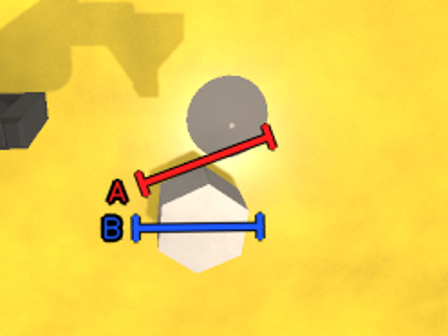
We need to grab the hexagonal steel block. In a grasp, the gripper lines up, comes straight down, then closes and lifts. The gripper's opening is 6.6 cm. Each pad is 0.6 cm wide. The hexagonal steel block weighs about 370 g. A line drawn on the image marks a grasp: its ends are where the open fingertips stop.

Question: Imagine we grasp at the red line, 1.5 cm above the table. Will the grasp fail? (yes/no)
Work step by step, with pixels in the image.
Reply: Open fingertips: (142, 183) and (269, 136)
Way in: clear.
Between the pads: nothing. They close 0.4 cm to the side of it.
Answer: yes
